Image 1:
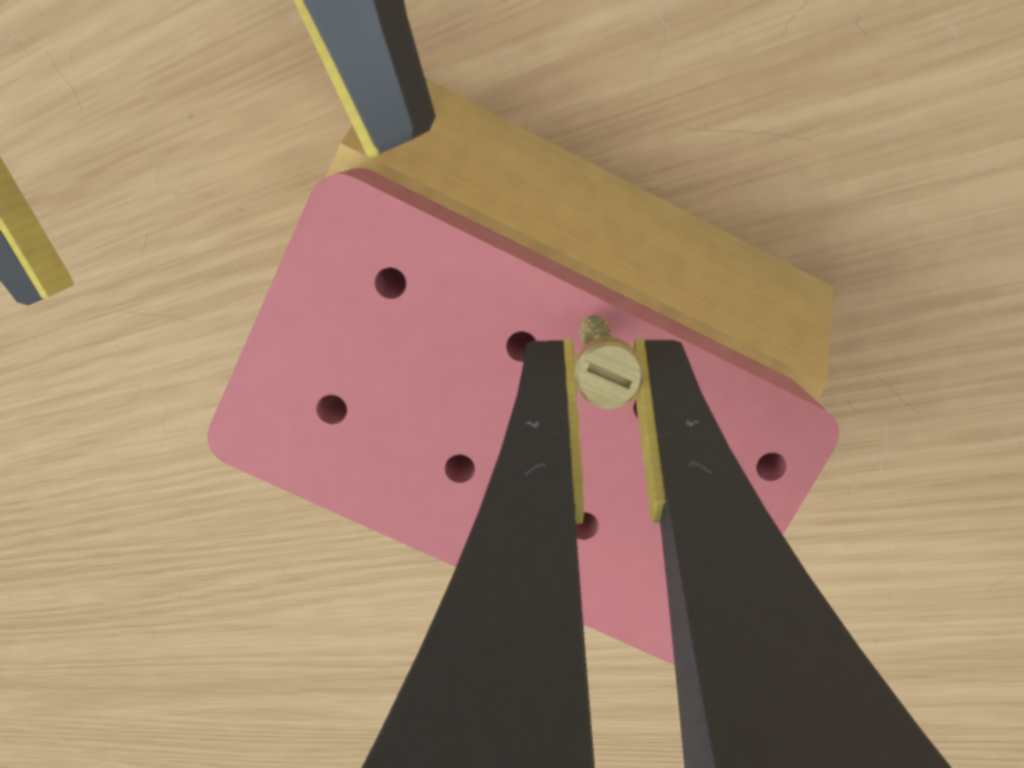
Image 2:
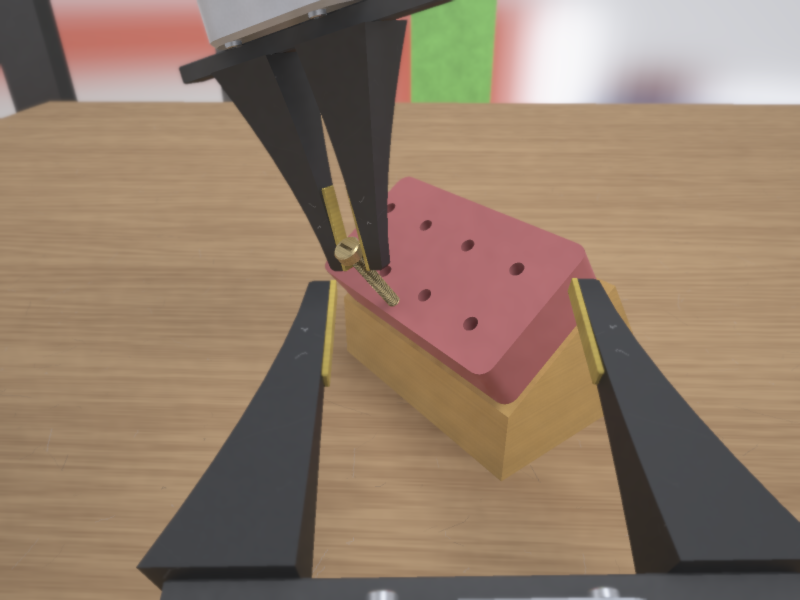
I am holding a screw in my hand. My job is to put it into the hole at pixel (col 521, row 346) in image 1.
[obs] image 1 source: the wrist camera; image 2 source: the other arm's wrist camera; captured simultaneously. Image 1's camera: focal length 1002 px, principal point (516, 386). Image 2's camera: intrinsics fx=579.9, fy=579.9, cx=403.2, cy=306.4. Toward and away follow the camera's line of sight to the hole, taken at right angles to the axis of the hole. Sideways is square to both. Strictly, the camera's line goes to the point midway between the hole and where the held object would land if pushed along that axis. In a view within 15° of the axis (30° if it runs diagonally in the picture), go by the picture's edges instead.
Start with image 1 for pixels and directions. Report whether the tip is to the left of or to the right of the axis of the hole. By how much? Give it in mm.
right, 12.2 mm
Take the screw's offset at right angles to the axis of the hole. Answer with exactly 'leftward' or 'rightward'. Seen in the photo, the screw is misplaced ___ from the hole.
rightward
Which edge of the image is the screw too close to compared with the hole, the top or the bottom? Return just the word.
top
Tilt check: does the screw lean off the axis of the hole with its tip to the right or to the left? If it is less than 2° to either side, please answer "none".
none
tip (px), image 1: (593, 328)
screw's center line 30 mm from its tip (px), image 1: (607, 369)
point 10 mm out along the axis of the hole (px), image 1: (522, 359)
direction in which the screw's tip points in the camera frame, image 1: [0.01, -0.25, 0.97]
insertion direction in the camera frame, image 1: [0.00, -0.26, 0.97]
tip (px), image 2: (393, 301)
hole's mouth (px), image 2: (424, 295)
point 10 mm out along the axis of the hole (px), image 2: (411, 279)
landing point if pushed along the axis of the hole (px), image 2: (394, 301)
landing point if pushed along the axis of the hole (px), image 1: (593, 328)
